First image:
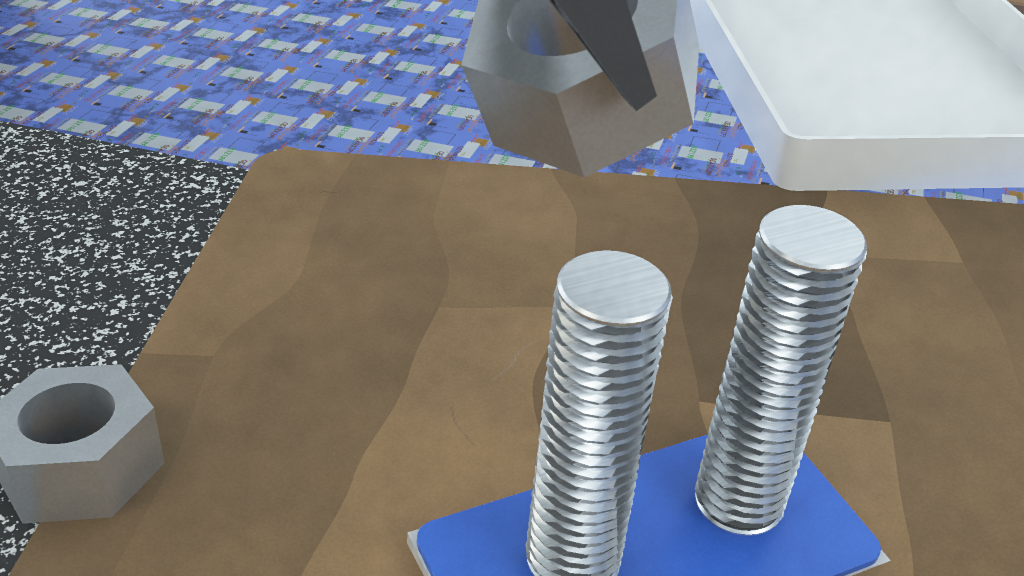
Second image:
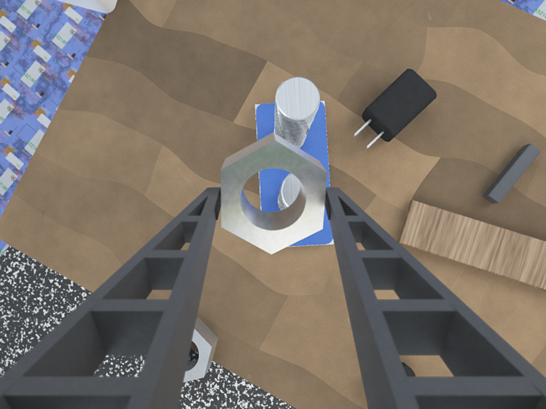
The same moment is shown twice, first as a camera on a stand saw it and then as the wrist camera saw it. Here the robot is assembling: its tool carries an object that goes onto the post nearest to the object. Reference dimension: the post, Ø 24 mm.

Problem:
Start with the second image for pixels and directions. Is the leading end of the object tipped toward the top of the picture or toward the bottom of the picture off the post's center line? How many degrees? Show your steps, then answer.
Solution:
Leading end at (271, 185)
20 mm back along its center line: (273, 200)
If it were straight, that would be at (271, 179)
The difference has a component of 20.2 px toward the bottom of the picture
At about 2.7 px/mm, that's 20.2 / 2.7 = 7.5 mm
Its tail end leans asin(7.5 / 20) = 22° that way, so its leading end points toward the top of the picture
=> 22 degrees up
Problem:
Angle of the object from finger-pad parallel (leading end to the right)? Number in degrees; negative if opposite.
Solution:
-2
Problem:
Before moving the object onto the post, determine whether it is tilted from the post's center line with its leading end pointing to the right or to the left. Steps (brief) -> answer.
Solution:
Leading end at (271, 185)
20 mm back along its center line: (273, 200)
If it were straight, that would be at (271, 179)
The difference has a component of 1.5 px to the right
At about 2.71 px/mm, that's 1.5 / 2.71 = 0.6 mm
Its tail end leans asin(0.6 / 20) = 2° that way, so its leading end points to the left
=> Left
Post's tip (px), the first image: (614, 283)
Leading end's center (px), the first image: (597, 96)
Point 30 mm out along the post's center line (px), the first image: (633, 157)
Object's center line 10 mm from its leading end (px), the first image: (585, 56)
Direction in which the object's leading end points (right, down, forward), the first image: [0.28, 0.64, 0.72]
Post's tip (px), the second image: (303, 191)
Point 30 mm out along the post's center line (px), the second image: (310, 185)
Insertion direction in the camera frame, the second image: [-0.01, 0.05, 1.00]
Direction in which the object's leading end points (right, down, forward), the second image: [-0.03, -0.33, 0.94]
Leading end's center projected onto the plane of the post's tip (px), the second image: (271, 191)
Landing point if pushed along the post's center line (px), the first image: (579, 236)
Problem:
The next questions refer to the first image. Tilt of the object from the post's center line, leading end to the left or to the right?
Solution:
Right
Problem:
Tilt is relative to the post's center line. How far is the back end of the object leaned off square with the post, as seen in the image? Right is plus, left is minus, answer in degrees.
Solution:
-18°
